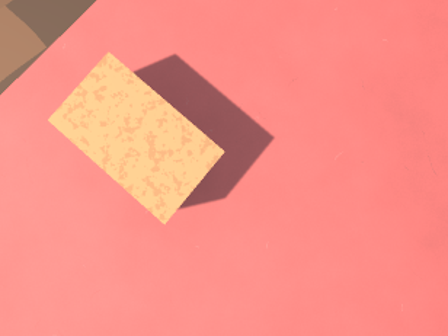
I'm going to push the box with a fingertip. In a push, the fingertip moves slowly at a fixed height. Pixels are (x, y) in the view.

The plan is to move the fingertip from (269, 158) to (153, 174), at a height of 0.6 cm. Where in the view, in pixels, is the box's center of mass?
(140, 139)

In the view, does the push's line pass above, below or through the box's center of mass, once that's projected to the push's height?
Below it

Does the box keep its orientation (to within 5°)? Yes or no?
No
